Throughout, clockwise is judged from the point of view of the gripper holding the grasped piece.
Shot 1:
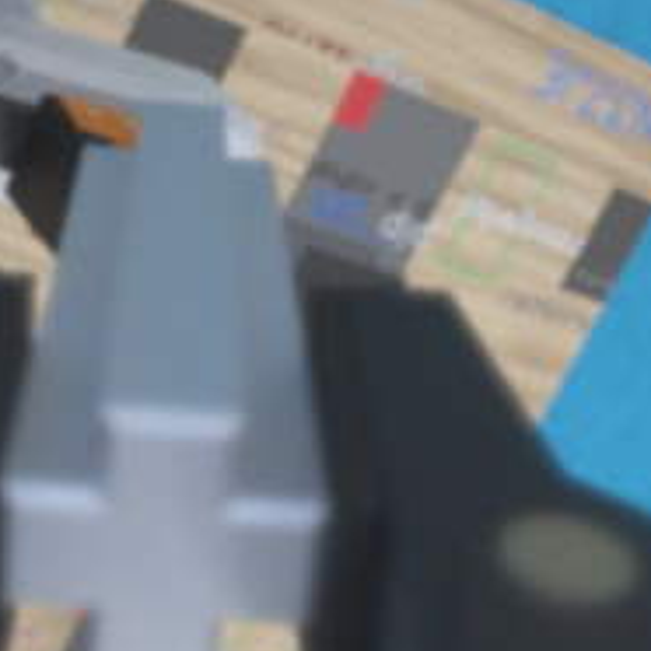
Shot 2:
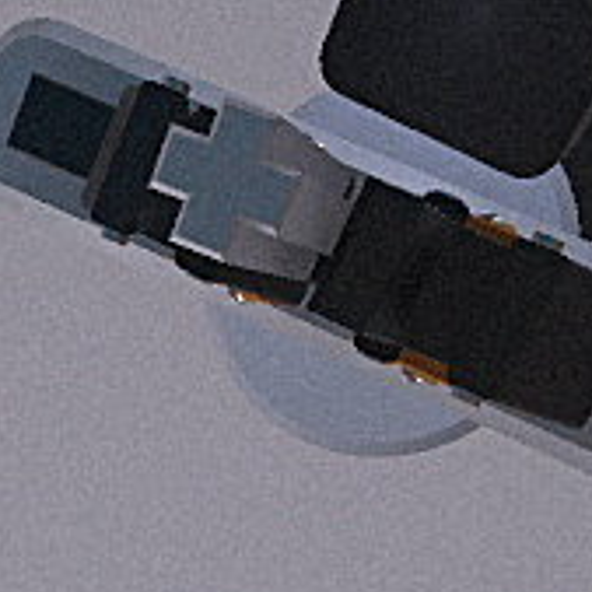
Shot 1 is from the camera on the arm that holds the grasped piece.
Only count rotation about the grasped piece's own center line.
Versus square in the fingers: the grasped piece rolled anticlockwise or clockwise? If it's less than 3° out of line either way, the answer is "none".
none
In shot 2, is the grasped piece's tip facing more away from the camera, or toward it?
toward
